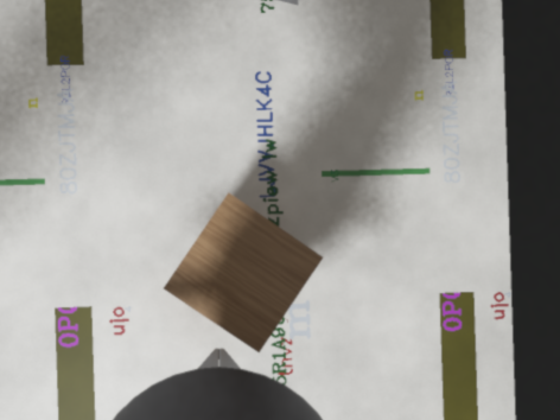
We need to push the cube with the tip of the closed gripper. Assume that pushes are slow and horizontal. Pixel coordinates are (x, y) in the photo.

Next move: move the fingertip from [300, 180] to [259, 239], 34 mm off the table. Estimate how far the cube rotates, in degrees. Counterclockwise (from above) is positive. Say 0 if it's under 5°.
0
